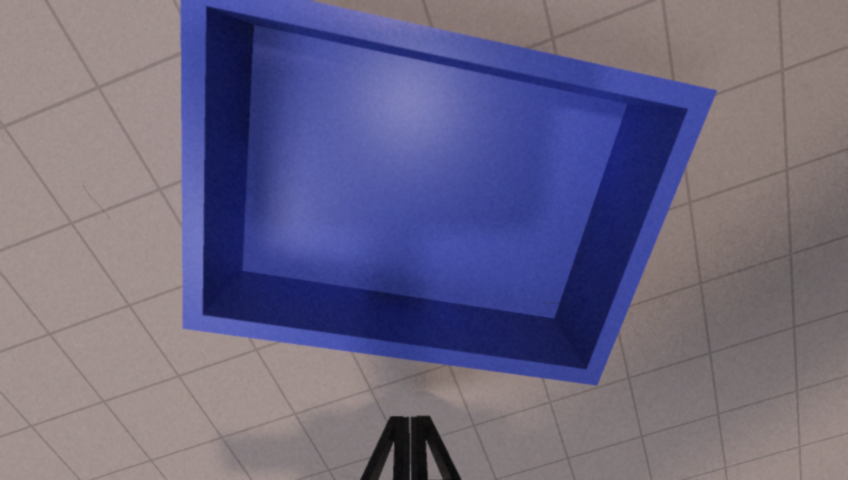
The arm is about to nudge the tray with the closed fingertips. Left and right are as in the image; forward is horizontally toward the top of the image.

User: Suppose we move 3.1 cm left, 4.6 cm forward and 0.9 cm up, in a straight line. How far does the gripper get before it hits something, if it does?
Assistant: About 3.7 cm

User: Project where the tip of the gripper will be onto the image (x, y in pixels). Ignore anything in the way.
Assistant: (263, 292)
